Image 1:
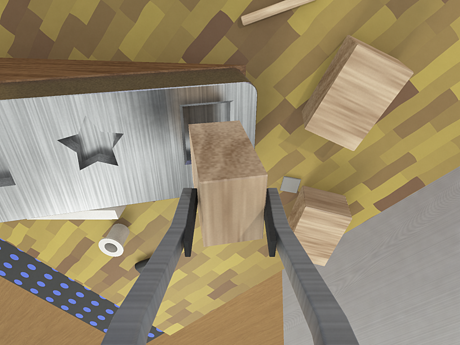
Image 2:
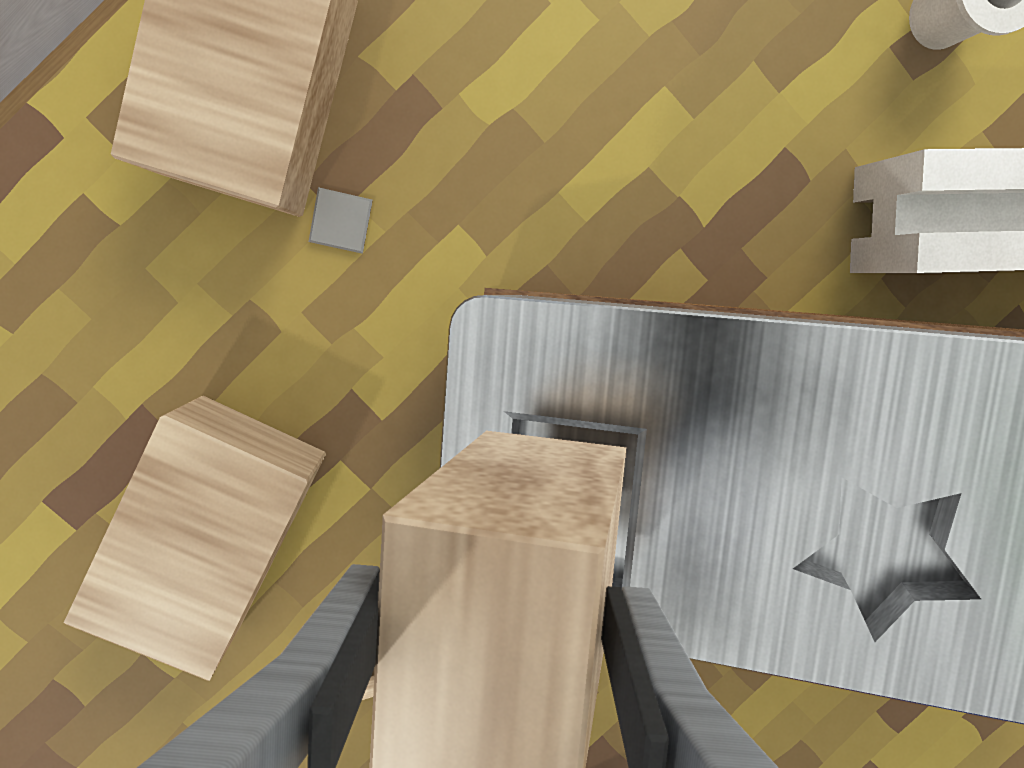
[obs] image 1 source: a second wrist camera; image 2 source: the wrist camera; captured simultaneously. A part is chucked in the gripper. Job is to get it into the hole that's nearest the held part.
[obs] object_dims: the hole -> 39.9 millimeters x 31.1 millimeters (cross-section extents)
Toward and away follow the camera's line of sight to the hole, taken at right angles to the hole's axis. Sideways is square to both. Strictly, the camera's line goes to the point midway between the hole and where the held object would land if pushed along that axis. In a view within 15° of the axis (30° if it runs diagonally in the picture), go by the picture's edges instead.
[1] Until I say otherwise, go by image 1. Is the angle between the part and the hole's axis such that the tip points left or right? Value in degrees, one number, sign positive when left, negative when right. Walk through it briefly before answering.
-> Tip at x=215, y=150
50 mm back along its center line: x=229, y=199
If it were straight, that would be at x=234, y=199
The difference has a component of 4.2 px left
At about 2.03 px/mm, that's 4.2 / 2.03 = 2.1 mm
Its tail end leans asin(2.1 / 50) = 2° that way, so its tip points right
Final answer: -2
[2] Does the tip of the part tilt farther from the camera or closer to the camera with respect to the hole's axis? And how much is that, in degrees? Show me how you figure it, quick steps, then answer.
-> Tip at x=215, y=150
50 mm back along its center line: x=229, y=199
If it were straight, that would be at x=234, y=199
The difference has a component of 1.2 px closer to the camera
At about 1.55 px/mm, that's 1.2 / 1.55 = 0.8 mm
Its tail end leans asin(0.8 / 50) = 1° that way, so its tip points farther from the camera
Final answer: farther, 1 degree
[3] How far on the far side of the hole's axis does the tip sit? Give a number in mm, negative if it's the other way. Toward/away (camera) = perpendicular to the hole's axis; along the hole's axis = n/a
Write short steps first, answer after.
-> Image 1: tip at x=215, y=150, hole at x=208, y=133
Image 2: tip at x=547, y=525, hole at x=565, y=507
Let g be the gap along the axis, d the offset away from image 1's camera, and s the offset to the right in image 1
s ≈ -0.1 mm
In image 1 it looks 11.2 mm out along the axis: 0.47 g + 0.89 d = 11.2
In image 2 it looks 5.3 mm out along the axis: 0.33 g - 0.7 d + 0.63 s = 5.3
Solving: g = 20.3 mm, d = 1.9 mm
Final answer: +1.9
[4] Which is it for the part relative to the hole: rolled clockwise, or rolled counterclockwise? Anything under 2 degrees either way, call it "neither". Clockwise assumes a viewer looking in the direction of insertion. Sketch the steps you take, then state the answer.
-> Across its tip, its midline runs from x=191, y=153 to x=237, y=148
Matched to the hole, that would run from x=191, y=153 to x=237, y=148
So it's rolled about 0°
Final answer: neither
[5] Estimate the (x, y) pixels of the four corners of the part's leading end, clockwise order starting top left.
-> x=189, y=124, x=238, y=121, x=237, y=173, x=193, y=178
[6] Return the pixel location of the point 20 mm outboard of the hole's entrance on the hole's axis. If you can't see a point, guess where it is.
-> x=214, y=148
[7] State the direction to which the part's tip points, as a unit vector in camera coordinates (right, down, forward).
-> [-0.19, -0.54, 0.82]
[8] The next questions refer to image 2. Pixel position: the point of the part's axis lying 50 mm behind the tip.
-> x=496, y=633
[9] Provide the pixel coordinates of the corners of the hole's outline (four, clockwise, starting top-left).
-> x=510, y=420, x=637, y=436, x=620, y=595, x=498, y=573
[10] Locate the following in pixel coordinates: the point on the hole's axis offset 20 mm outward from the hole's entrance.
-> x=549, y=533
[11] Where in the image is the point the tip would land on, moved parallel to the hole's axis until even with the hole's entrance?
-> x=563, y=499
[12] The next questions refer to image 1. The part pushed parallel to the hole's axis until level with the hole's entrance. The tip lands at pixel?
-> x=209, y=136
